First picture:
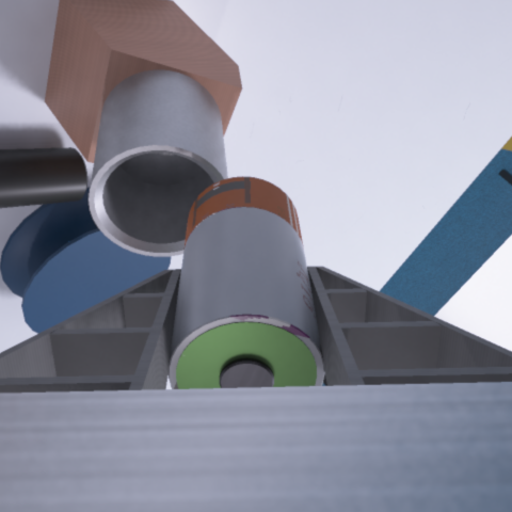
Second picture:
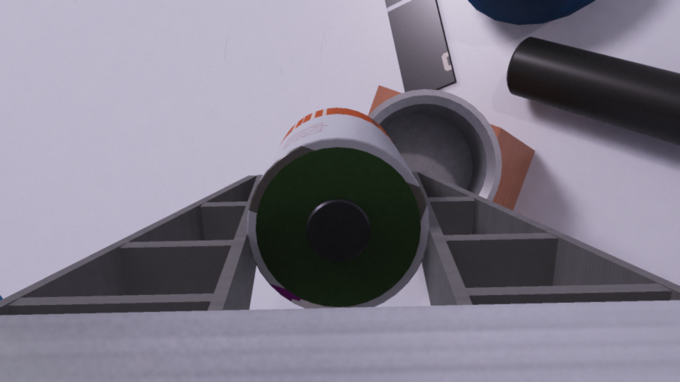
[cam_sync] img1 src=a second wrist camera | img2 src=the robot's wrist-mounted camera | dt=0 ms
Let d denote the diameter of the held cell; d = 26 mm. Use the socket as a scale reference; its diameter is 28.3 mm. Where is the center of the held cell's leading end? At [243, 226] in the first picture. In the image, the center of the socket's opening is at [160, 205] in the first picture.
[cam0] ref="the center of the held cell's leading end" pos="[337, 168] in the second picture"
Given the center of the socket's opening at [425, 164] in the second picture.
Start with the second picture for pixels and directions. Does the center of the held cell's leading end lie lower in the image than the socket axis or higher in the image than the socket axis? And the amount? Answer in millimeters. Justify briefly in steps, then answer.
Leading end at [337, 168], socket at [425, 164]
Gap along the axis ≈ 10.4 mm
Pushed straight in, it lands at [340, 168]
Its miss has a component of 3.8 px down in the image
Scale that way ≈ 4.37 px/mm
Offset = 3.8 / 4.37 = 0.9 mm
=> Lower, 0.9 mm
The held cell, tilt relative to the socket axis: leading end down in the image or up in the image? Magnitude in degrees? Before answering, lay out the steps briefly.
Leading end at [337, 168]
50 mm back along its center line: [338, 229]
If it were straight, that would be at [311, 164]
The difference has a component of 65.2 px down in the image
At about 7.09 px/mm, that's 65.2 / 7.09 = 9.2 mm
Its back end leans asin(9.2 / 50) = 11° that way, so its leading end points up in the image
=> Up, 11°
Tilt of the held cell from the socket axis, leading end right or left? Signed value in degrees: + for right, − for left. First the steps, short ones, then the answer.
Leading end at [337, 168]
50 mm back along its center line: [338, 229]
If it were straight, that would be at [311, 164]
The difference has a component of 26.4 px right
At about 7.07 px/mm, that's 26.4 / 7.07 = 3.7 mm
Its back end leans asin(3.7 / 50) = 4° that way, so its leading end points left
=> -4
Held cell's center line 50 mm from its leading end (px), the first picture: [246, 377]
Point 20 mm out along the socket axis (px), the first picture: [160, 261]
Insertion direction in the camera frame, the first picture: [-0.09, -0.71, 0.70]
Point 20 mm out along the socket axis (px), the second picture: [431, 163]
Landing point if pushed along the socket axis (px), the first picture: [239, 198]
